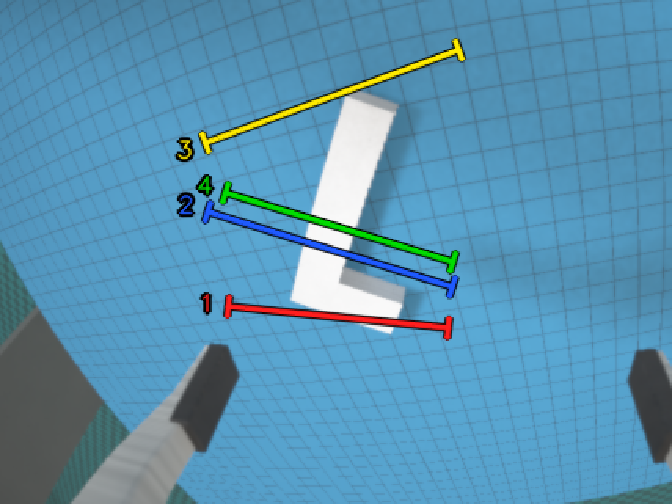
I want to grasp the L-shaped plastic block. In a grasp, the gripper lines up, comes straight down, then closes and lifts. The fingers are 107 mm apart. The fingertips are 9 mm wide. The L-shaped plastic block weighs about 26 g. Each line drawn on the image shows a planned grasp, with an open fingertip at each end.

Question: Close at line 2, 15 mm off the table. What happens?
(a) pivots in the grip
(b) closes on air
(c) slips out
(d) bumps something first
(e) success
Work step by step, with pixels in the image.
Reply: Open fingertips: [207, 211] and [452, 286]
Way in: clear.
Between the pads: nothing. They close 3 mm short of it.
Answer: b
